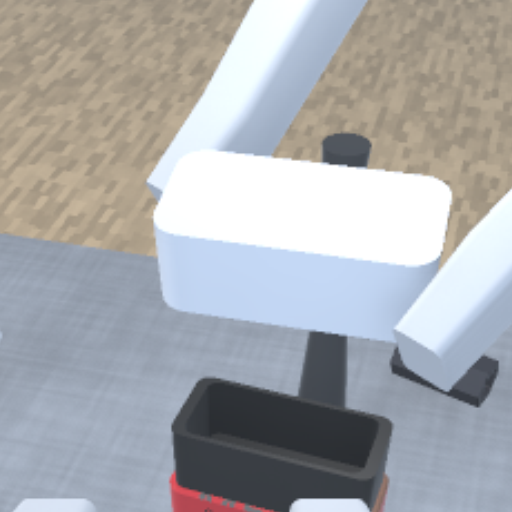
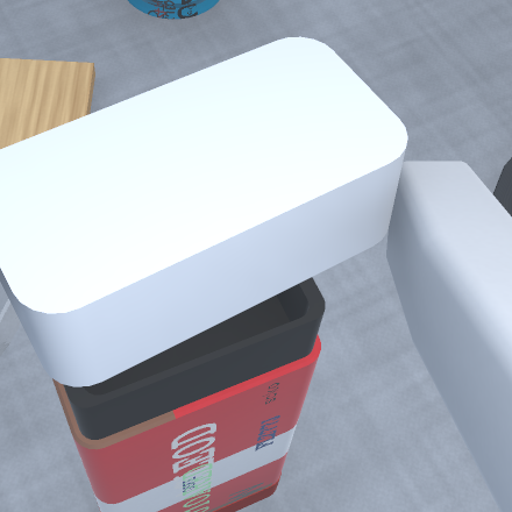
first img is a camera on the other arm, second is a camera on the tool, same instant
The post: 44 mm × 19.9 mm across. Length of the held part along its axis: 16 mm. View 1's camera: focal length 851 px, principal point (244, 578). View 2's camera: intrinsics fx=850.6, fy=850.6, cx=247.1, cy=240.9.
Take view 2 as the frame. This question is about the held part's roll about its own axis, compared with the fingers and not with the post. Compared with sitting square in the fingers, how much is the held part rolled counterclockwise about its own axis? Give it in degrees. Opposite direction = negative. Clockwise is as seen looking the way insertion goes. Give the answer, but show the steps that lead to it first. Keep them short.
Across its leading end, its midline runs from (21, 323) to (351, 170)
Square in the fingers, that would run from (10, 242) to (384, 242)
So it's rolled about 30° counterclockwise
Answer: 30
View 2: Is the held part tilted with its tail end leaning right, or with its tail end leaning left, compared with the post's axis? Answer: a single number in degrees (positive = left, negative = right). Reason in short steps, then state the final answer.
Leading end at (197, 242)
10 mm back along its center line: (193, 192)
If it were straight, that would be at (198, 199)
The difference has a component of 4.5 px left
At about 8.37 px/mm, that's 4.5 / 8.37 = 0.5 mm
Its tail end leans asin(0.5 / 10) = 3° that way, so its leading end points right
Answer: 3
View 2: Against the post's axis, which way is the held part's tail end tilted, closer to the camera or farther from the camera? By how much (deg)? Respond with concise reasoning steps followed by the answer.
Leading end at (197, 242)
10 mm back along its center line: (193, 192)
If it were straight, that would be at (198, 199)
The difference has a component of 6.9 px farther from the camera
At about 6.94 px/mm, that's 6.9 / 6.94 = 1.0 mm
Its tail end leans asin(1.0 / 10) = 6° that way, so its leading end points closer to the camera
Answer: Farther, 6°
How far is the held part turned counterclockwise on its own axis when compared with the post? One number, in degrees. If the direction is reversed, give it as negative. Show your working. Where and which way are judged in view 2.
Across its leading end, its midline runs from (21, 323) to (351, 170)
Matched to the post, that would run from (14, 307) to (361, 183)
So it's rolled about 6° counterclockwise
Answer: 6
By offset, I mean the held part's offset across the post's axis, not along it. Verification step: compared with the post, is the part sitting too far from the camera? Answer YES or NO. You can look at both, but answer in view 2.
NO
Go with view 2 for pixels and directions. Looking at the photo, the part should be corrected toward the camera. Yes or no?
No
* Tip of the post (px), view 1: (282, 425)
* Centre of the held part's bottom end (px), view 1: (299, 283)
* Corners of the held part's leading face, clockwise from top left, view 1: (191, 226), (438, 258), (422, 348), (155, 308)
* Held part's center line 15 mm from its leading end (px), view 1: (302, 210)
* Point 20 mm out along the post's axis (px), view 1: (286, 345)
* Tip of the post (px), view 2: (184, 308)
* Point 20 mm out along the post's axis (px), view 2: (183, 246)
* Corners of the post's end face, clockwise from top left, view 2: (34, 304), (280, 218), (331, 313), (74, 413)
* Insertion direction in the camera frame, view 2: [-0.06, 0.51, 0.86]
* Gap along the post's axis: 30.1 mm
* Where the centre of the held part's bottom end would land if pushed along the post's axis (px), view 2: (196, 338)
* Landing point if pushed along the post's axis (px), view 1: (291, 409)
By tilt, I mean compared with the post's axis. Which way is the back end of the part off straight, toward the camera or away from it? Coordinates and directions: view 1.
Toward the camera, by 6°.
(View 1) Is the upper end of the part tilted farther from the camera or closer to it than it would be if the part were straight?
closer
